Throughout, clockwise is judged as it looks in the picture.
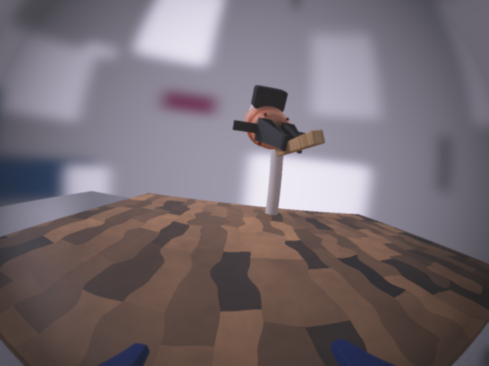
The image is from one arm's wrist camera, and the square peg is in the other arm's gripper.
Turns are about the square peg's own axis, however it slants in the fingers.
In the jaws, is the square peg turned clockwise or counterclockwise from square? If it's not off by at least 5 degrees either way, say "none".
Counterclockwise
